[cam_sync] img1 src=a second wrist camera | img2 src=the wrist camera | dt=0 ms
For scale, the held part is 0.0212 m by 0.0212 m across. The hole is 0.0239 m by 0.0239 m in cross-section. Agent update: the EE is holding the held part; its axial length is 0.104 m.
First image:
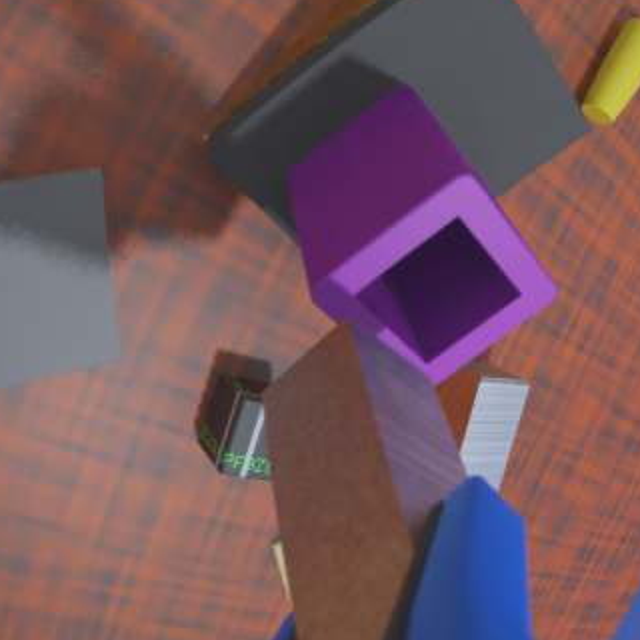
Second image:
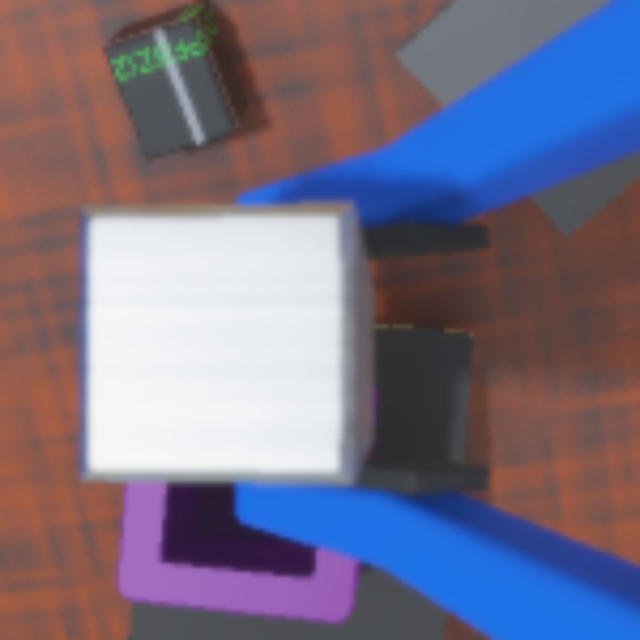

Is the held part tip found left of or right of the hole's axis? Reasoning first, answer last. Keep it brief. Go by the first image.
Tip at (346, 380), hole at (441, 294)
Gap along the axis ≈ 13.0 mm
Pushed straight in, it lands at (334, 335)
Its miss has a component of 114.5 px left
Scale that way ≈ 5.32 px/mm
Offset = 114.5 / 5.32 = 21.5 mm
Answer: Left
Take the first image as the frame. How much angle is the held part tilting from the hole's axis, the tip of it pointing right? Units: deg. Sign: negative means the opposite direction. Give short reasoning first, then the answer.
Tip at (346, 380)
30 mm back along its center line: (380, 516)
If it were straight, that would be at (383, 513)
The difference has a component of 3.8 px left
At about 6.79 px/mm, that's 3.8 / 6.79 = 0.6 mm
Its back end leans asin(0.6 / 30) = 1° that way, so its tip points right
Answer: 1
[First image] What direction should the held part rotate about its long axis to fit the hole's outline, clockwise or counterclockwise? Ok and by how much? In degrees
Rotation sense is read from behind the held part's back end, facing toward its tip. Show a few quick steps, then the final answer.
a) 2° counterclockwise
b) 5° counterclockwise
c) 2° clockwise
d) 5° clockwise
Across its tip, its midline runs from (309, 411) to (384, 347)
Matched to the hole, that would run from (306, 409) to (387, 349)
So it's rolled about 5° counterclockwise
Answer: d
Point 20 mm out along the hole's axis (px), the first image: (472, 361)
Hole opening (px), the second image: (243, 493)
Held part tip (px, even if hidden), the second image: (299, 365)
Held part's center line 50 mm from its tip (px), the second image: (271, 357)
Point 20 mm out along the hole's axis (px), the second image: (229, 505)
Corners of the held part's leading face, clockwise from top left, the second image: (233, 299), (364, 298), (364, 431), (233, 430)
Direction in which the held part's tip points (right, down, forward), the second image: [0.25, 0.02, 0.97]
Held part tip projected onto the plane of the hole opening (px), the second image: (304, 364)
